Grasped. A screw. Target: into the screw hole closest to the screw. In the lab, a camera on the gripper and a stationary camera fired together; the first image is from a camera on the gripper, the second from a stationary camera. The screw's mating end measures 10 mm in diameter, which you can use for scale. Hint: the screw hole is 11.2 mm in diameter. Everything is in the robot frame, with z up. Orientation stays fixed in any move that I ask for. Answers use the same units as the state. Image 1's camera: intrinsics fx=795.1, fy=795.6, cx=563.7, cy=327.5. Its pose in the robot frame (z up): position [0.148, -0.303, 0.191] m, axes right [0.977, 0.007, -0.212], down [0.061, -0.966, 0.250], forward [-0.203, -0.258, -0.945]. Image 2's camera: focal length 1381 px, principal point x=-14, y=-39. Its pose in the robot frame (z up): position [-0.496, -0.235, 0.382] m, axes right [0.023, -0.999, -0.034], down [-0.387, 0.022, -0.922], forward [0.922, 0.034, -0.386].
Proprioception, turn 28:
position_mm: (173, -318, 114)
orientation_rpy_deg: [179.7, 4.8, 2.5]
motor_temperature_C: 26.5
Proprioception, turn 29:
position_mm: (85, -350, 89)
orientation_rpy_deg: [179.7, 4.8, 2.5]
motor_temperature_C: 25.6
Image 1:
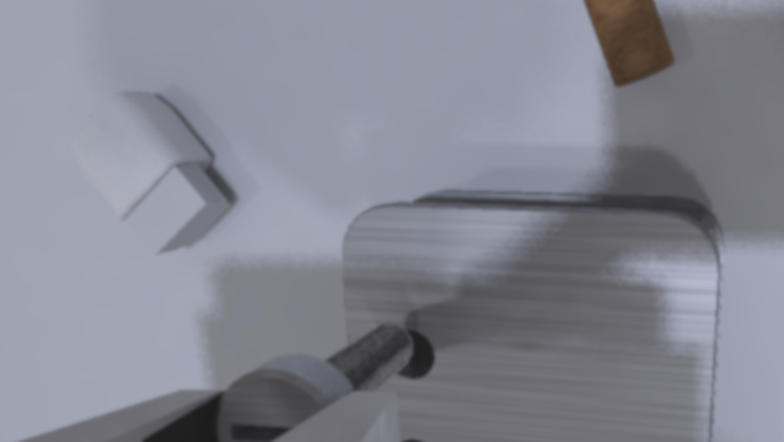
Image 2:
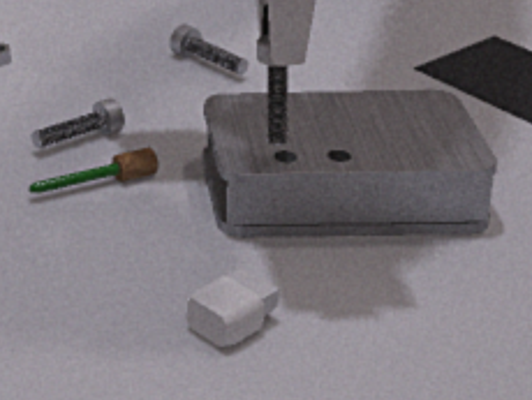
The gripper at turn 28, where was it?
(173, -318, 114)
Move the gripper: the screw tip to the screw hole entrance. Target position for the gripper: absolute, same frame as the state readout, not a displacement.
(85, -354, 80)
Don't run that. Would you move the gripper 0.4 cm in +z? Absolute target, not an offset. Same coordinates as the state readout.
(85, -350, 93)
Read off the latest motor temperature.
25.6 C
